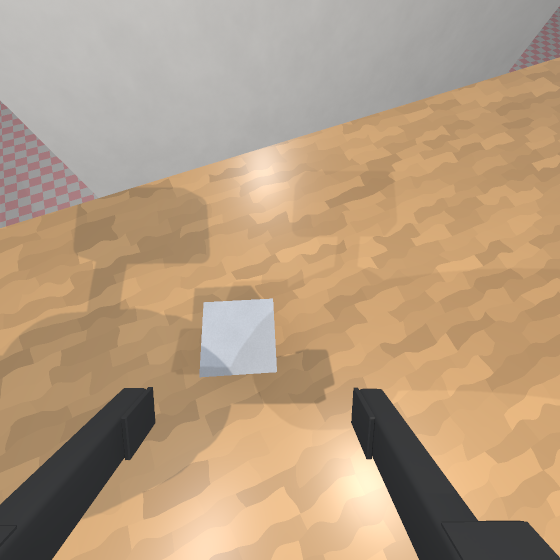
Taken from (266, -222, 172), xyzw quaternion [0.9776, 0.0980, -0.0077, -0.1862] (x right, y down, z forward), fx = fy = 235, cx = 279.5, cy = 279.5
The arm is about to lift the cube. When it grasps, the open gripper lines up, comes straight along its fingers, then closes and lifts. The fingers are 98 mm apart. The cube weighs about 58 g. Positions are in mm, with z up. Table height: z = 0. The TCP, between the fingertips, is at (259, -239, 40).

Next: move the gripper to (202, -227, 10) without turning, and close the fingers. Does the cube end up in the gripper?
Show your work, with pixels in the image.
Open fingertips: (100, 359) and (253, 360)
Their height above the table: 10 mm
Way in: a finger hits the cube at (248, 373).
Answer: No.
